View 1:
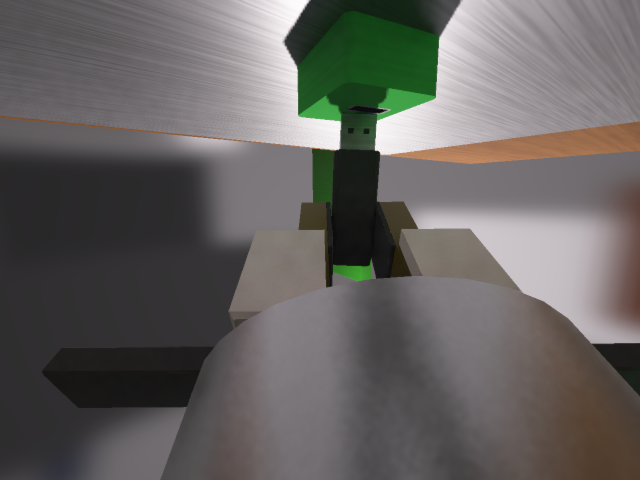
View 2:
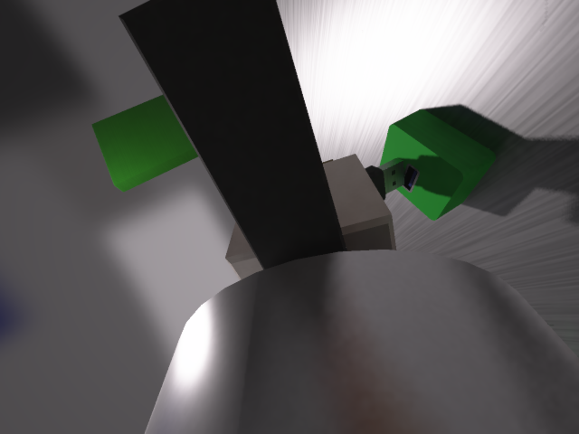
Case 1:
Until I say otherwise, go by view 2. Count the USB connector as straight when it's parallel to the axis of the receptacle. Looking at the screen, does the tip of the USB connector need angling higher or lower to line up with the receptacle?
Higher
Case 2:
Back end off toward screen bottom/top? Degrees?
Toward screen top, 2°
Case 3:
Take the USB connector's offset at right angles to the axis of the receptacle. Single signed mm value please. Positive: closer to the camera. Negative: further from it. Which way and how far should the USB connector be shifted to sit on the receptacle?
1.9
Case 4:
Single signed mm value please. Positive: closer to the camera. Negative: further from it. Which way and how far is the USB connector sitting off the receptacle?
-1.9
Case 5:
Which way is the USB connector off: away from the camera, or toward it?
away
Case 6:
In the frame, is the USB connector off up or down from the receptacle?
up
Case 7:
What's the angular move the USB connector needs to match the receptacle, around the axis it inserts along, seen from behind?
25 degrees clockwise
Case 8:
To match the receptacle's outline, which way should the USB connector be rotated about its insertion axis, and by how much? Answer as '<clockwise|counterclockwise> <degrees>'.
clockwise 25
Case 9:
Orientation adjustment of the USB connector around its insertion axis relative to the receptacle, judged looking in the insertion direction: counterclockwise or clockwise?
clockwise
